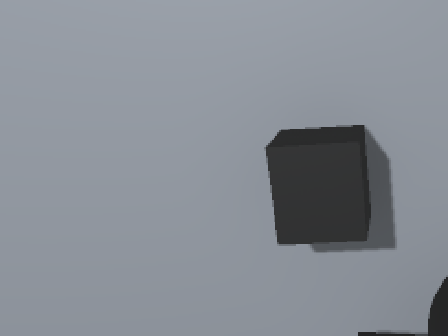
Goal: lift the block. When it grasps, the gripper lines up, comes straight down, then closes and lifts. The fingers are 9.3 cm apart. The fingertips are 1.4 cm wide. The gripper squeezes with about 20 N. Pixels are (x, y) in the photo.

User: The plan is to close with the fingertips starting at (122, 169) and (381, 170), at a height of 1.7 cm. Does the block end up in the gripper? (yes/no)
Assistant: yes
